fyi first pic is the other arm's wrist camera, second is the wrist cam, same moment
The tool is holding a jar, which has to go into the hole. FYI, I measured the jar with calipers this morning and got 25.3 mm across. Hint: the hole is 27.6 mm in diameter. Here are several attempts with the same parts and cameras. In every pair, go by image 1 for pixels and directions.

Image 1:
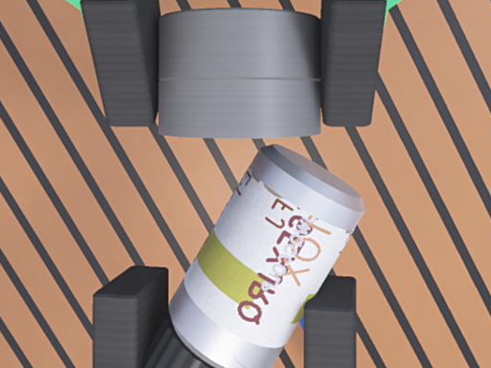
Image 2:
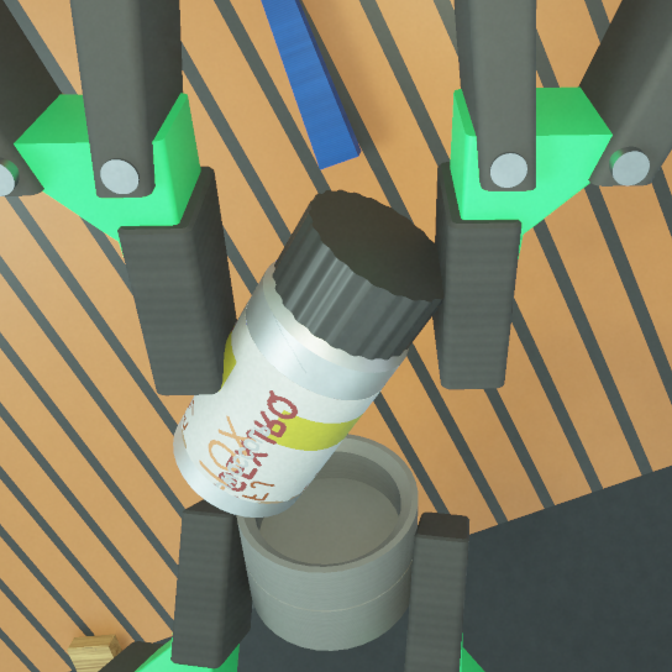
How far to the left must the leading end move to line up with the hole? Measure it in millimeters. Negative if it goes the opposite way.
+16.1
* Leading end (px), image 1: (316, 170)
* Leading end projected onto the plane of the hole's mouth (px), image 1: (316, 133)
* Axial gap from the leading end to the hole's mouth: 7.8 mm

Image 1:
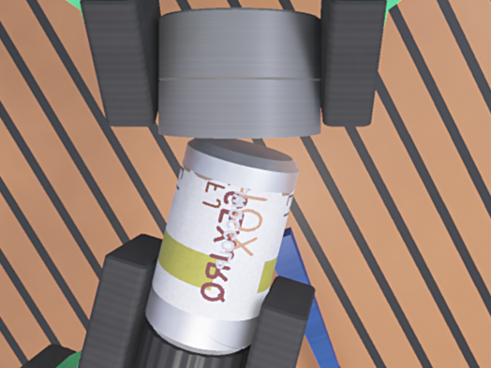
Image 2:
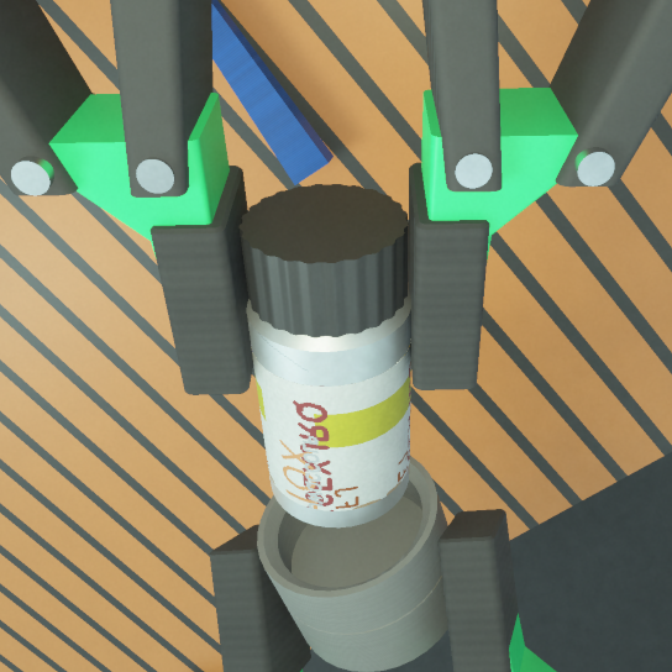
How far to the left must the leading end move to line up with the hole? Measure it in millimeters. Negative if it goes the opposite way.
+1.2
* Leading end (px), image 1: (245, 147)
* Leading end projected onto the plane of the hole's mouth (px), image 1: (245, 131)
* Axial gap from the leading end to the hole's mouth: 3.6 mm

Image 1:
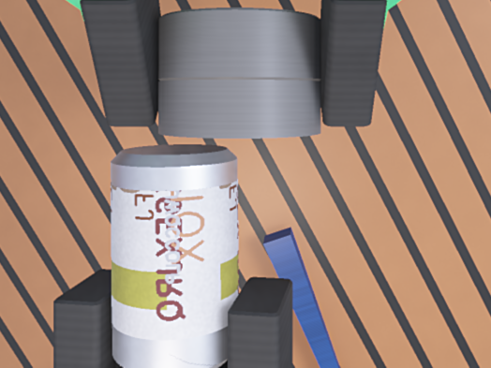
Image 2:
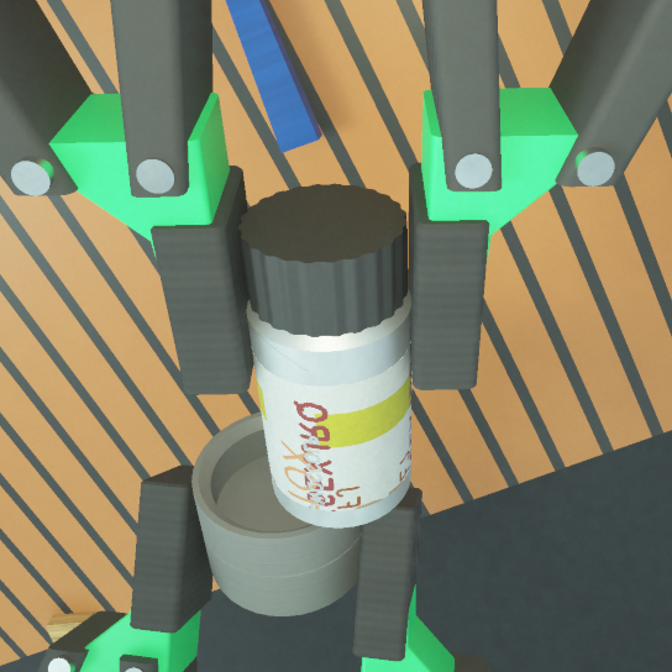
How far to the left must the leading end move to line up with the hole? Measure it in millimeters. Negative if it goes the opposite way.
-13.5
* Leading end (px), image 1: (175, 149)
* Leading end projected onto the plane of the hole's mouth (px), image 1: (175, 133)
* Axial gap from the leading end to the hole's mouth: 3.1 mm

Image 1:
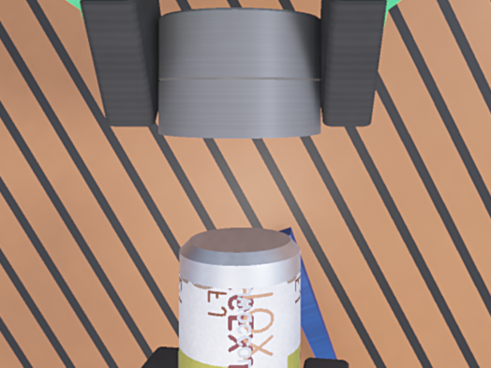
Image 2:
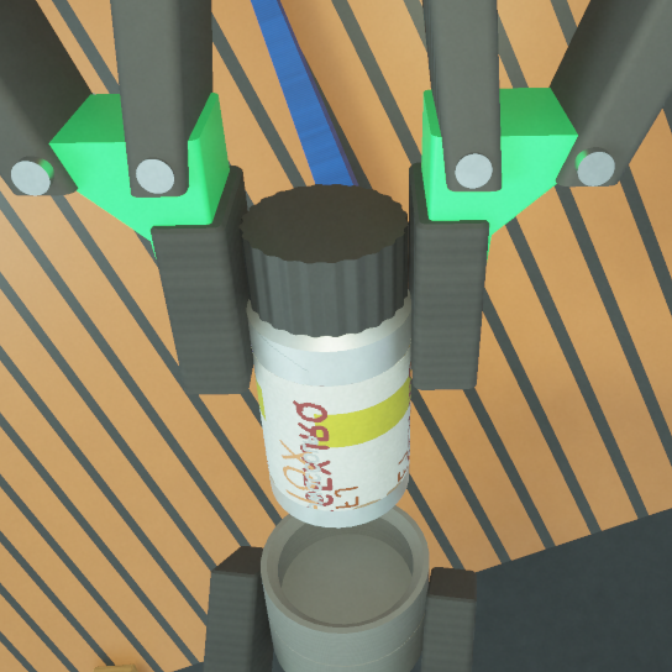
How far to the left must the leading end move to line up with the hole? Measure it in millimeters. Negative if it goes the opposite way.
0.0
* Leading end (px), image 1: (240, 238)
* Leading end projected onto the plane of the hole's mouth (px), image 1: (240, 132)
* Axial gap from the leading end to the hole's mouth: 22.4 mm

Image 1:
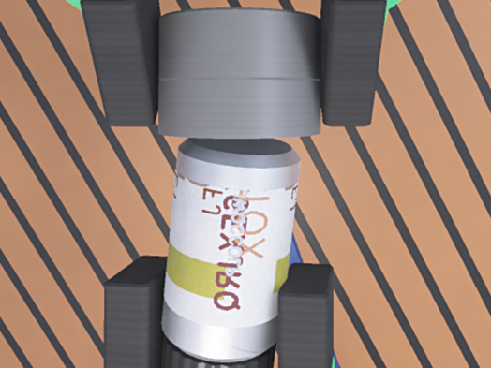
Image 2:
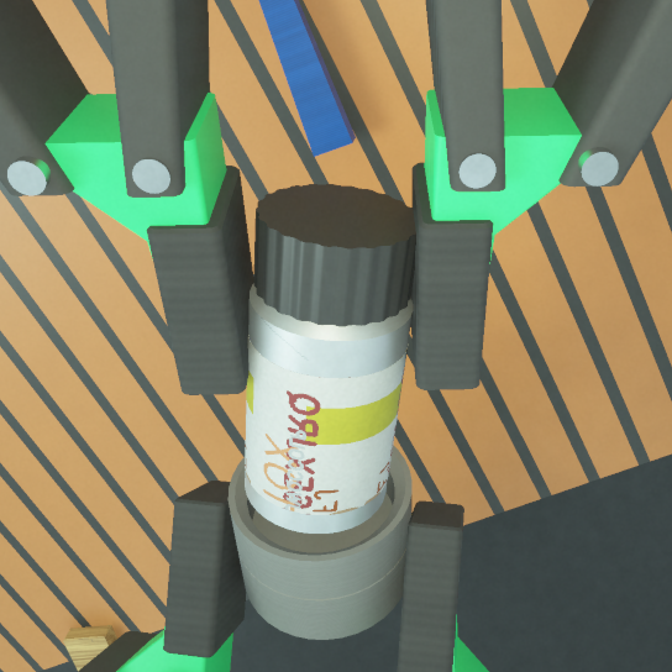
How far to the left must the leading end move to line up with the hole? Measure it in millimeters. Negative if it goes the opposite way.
+0.1
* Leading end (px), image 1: (240, 142)
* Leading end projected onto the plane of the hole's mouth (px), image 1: (240, 133)
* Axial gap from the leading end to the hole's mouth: 1.9 mm
